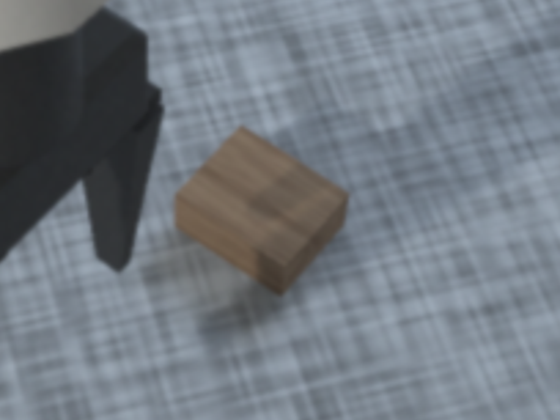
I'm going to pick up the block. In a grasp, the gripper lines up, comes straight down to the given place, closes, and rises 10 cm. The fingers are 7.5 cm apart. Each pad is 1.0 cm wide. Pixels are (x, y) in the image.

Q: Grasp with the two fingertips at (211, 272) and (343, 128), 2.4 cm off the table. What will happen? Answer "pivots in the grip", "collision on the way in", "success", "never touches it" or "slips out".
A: never touches it
